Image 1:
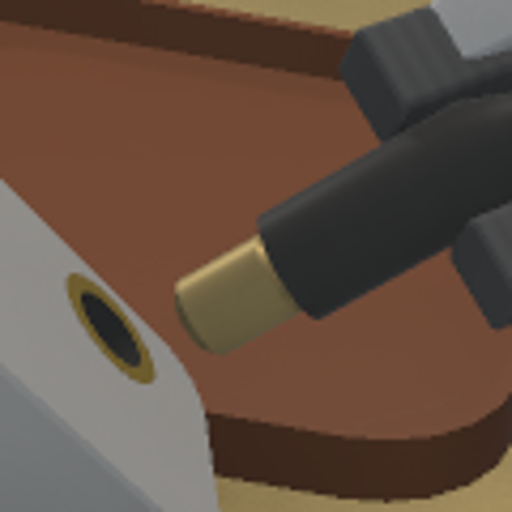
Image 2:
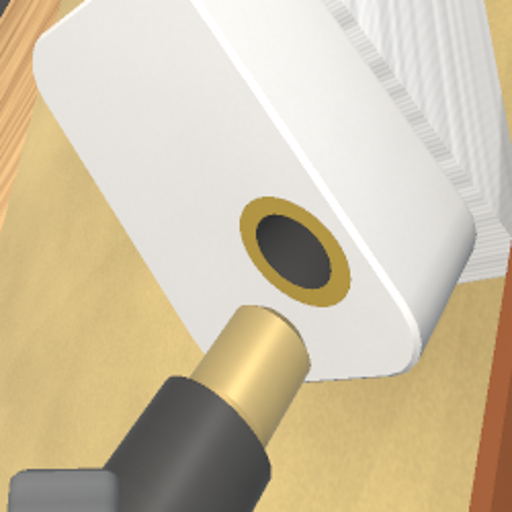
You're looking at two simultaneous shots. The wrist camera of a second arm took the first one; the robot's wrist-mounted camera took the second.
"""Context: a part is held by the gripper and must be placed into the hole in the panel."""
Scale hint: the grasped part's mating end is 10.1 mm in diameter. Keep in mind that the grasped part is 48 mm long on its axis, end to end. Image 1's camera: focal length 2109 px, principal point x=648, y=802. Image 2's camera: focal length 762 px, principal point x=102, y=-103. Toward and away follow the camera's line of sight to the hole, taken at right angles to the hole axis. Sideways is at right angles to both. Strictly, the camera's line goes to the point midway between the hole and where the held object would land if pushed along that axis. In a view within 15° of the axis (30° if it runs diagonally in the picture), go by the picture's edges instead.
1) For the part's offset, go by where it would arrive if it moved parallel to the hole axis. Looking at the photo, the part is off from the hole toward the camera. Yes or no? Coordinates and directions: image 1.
No
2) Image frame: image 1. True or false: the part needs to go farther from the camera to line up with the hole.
False
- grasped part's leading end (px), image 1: x=191, y=323
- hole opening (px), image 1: x=111, y=329
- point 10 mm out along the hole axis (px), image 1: x=176, y=282
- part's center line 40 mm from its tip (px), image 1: x=480, y=159
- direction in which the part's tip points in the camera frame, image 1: [-0.88, 0.42, 0.23]
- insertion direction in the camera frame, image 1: [-0.83, 0.50, 0.24]
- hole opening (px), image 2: x=292, y=251
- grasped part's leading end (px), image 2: x=277, y=331
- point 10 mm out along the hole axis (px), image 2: x=252, y=304
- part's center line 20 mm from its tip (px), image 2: x=183, y=480
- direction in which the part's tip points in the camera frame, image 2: [0.64, -0.38, 0.67]
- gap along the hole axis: 8.1 mm
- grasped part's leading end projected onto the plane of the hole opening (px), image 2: x=308, y=287
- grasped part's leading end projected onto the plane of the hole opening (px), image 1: x=139, y=361
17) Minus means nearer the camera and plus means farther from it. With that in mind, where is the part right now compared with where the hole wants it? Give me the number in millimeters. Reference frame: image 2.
+3.1 mm
